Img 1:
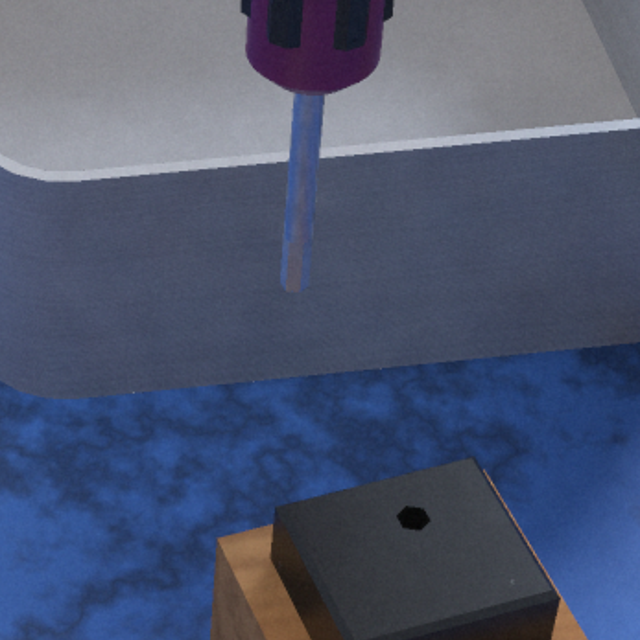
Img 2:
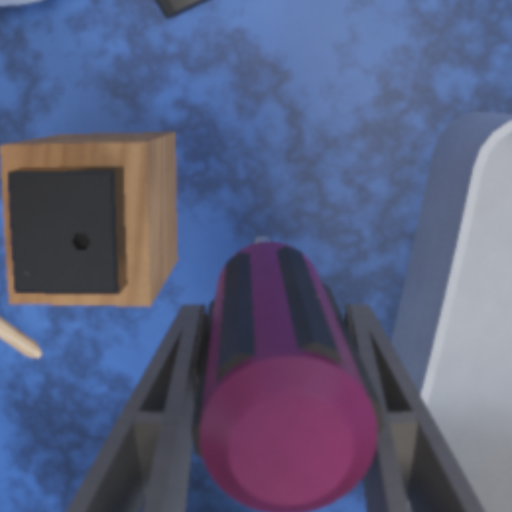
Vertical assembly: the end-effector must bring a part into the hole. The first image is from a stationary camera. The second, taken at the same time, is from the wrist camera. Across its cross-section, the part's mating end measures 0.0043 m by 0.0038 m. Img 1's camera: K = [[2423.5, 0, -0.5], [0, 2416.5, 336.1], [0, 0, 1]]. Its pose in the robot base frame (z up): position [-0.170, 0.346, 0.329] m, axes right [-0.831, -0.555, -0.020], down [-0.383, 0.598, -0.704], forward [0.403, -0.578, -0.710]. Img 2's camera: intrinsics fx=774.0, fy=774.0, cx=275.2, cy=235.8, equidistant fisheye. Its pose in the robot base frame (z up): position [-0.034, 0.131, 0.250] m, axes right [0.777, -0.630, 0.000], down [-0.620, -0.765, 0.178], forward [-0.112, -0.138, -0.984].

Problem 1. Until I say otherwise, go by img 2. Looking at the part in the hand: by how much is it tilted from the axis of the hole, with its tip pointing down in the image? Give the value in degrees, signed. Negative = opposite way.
-1

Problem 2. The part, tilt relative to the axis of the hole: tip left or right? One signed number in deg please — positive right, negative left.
-3

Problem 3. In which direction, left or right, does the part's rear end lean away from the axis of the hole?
right

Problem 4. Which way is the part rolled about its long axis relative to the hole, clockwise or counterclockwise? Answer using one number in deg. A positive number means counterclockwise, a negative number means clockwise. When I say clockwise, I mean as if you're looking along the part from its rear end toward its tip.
0

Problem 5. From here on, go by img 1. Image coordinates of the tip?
(294,285)

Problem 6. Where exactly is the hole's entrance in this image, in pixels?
(413,518)

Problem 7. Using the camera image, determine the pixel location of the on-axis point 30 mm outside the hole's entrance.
(436,369)

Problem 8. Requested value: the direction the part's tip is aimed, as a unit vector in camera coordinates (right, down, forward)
[0.02, 0.74, 0.68]

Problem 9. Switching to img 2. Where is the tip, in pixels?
(262,244)

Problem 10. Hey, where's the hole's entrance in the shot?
(81,241)

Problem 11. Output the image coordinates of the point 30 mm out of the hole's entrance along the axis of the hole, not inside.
(45,268)

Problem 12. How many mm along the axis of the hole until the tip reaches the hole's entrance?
5 mm

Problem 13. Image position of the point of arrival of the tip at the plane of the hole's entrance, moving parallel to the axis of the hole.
(262,240)

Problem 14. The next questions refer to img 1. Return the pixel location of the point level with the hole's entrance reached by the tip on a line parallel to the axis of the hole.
(292,308)

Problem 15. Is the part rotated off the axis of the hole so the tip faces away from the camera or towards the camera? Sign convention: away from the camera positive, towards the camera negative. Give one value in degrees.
-3

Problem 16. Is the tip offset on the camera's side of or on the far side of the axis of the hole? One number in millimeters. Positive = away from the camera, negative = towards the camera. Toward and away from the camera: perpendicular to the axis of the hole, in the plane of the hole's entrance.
39
